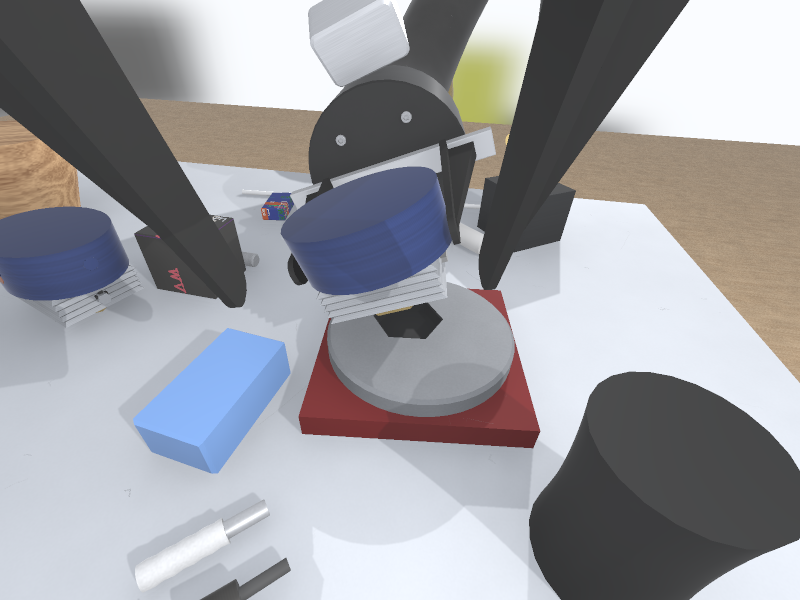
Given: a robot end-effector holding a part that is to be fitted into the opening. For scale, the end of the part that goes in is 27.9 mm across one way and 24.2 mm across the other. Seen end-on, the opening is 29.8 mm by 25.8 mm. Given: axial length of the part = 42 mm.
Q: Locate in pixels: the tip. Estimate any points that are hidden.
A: x=396, y=294
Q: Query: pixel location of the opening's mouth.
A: x=408, y=317
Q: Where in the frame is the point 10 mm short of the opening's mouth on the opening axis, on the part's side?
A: x=409, y=299
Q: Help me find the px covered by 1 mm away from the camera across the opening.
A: 1.4
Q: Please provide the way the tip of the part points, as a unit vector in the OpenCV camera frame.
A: [0.32, 0.75, 0.58]
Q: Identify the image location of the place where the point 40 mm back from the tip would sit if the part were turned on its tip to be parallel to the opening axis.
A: x=399, y=200
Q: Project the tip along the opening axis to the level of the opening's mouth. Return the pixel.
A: x=395, y=322
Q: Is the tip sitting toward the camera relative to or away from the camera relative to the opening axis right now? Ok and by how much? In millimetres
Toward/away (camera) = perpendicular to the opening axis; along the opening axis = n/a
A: toward, 4.1 mm
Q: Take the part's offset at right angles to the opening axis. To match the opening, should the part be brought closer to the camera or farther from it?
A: Farther
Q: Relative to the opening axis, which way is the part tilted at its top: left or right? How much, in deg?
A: left, 21°
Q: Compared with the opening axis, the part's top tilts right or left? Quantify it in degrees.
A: left, 21°
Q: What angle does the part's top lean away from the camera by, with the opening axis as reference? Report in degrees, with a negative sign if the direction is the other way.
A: -1
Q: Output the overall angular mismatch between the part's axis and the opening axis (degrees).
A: 21°
